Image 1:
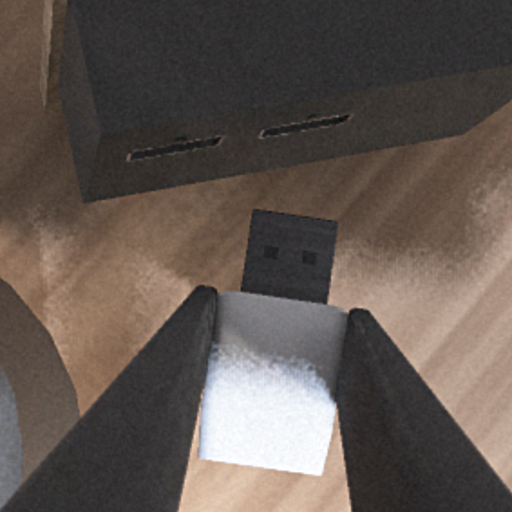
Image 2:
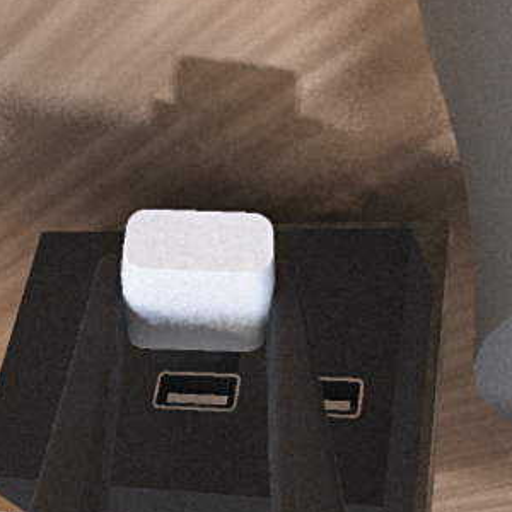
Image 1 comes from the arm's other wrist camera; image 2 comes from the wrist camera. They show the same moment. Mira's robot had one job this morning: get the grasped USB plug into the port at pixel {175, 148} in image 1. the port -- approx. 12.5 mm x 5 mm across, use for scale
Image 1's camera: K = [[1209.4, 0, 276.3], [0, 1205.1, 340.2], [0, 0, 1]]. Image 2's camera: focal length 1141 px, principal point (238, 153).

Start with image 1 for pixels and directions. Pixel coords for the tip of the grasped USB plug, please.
(294, 217)
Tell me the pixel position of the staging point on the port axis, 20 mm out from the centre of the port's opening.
(206, 290)
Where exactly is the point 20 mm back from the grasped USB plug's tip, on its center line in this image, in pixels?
(274, 359)
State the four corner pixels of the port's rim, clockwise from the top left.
(131, 151), (222, 136), (216, 145), (128, 160)
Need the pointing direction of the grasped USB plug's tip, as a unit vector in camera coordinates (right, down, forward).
[0.14, -0.98, 0.11]
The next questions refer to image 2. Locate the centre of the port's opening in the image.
(316, 396)
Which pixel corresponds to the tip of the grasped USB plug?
(195, 357)
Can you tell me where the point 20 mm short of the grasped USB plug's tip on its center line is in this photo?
(197, 296)
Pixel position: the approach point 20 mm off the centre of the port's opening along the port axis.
(276, 337)
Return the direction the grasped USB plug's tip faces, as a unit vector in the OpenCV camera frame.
[-0.05, 0.53, 0.84]
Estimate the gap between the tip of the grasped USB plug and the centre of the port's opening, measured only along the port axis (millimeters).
12.5
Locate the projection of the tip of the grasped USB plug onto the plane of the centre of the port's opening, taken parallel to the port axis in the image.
(224, 392)
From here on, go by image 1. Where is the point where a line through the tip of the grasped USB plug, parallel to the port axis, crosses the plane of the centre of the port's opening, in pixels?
(275, 131)
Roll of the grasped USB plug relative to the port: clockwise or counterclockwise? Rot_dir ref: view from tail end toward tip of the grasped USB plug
counterclockwise
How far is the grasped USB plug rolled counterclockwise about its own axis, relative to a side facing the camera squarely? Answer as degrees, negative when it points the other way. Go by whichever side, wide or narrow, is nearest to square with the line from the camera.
-2
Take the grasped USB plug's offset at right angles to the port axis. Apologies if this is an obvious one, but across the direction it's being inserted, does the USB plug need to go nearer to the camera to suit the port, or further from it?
nearer
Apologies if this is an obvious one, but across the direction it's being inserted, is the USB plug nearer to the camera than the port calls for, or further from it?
further
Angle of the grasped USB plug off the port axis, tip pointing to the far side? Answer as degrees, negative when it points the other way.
4
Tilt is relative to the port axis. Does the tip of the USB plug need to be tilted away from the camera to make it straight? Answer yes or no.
no
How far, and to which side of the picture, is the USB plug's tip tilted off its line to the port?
21° to the right
